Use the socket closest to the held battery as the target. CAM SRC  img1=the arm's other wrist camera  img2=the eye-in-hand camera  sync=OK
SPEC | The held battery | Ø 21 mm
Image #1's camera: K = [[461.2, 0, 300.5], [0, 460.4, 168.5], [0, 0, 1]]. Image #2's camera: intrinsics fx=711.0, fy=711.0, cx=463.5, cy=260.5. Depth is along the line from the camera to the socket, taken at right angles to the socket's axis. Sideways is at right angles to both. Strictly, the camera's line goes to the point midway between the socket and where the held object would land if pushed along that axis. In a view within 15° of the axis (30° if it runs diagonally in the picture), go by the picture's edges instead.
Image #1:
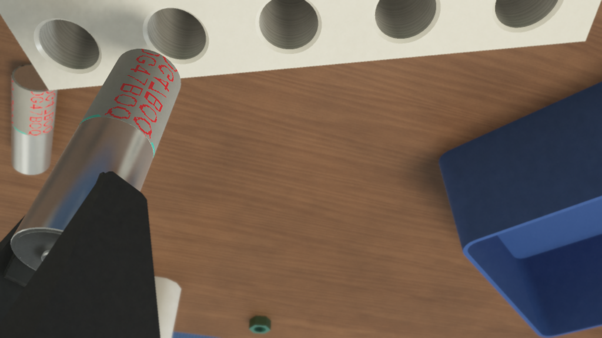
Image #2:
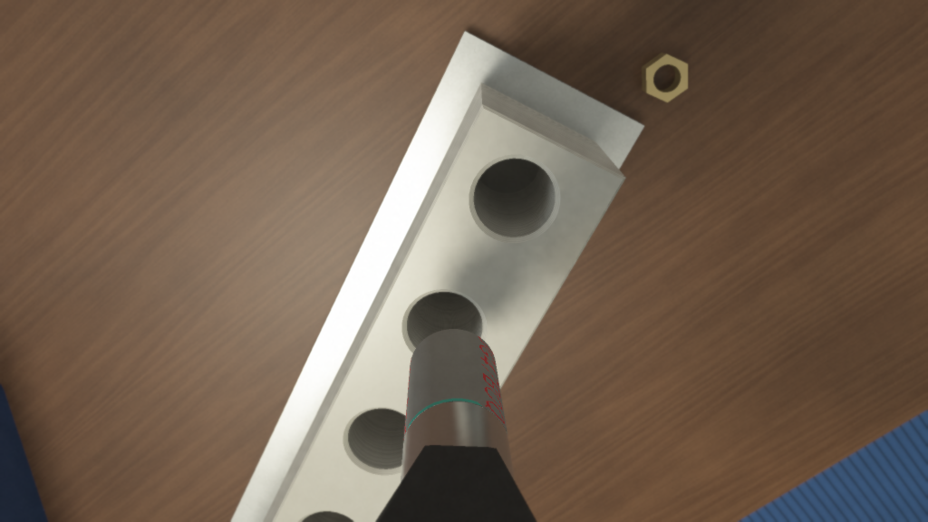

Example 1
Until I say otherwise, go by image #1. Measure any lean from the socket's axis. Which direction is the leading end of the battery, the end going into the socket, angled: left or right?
right
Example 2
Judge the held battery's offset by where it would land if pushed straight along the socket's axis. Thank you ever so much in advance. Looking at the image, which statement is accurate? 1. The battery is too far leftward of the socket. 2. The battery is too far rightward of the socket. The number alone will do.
1
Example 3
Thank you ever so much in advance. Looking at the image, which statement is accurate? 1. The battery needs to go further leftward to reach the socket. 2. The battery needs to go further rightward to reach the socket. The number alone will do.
2
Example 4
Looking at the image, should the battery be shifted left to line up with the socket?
No
